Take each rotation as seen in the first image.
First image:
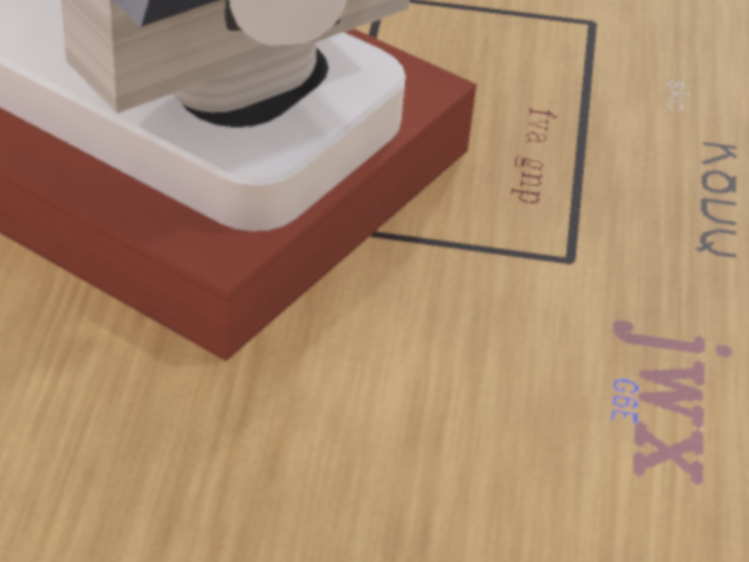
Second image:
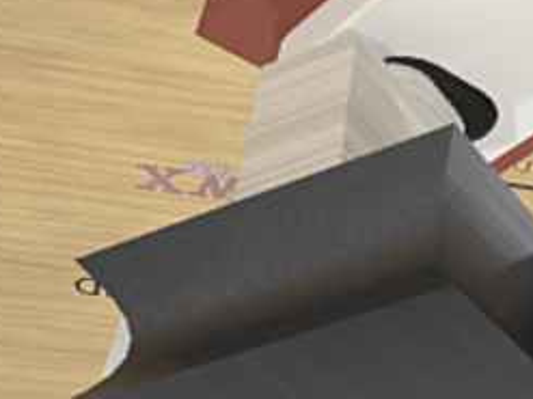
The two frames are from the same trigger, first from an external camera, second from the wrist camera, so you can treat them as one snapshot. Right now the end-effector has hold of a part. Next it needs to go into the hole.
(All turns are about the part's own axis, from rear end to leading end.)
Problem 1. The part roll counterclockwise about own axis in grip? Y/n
yes
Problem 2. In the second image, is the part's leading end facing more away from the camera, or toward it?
away
